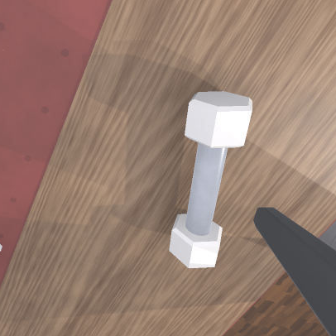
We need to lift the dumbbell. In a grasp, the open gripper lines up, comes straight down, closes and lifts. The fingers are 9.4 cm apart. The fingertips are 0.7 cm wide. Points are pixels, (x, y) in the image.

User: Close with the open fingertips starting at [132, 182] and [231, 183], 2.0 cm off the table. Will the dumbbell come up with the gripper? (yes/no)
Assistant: yes
